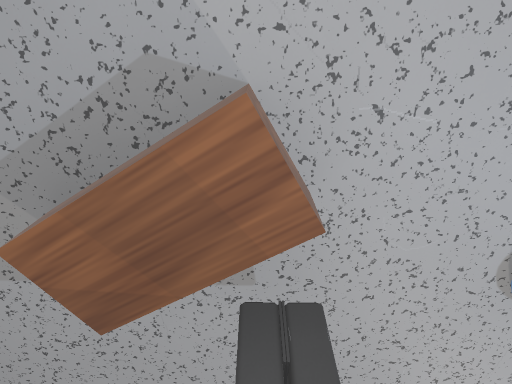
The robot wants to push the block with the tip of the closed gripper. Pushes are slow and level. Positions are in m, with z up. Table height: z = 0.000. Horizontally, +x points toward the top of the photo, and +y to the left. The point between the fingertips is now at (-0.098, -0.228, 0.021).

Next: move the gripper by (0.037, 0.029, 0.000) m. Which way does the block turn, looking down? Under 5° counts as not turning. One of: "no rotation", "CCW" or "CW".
CCW

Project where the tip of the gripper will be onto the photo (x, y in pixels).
(192, 235)
